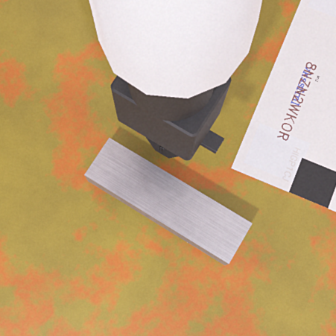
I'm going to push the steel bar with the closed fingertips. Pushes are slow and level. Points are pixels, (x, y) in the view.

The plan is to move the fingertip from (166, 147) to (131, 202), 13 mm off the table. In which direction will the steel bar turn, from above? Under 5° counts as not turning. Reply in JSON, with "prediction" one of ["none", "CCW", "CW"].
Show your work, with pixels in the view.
In the view, it goes mostly down.
The center of mass is at (166, 201).
The push's line passes left of the center of mass.
Pushing down, left of the center of mass, turns it counterclockwise.
Answer: {"prediction": "CCW"}
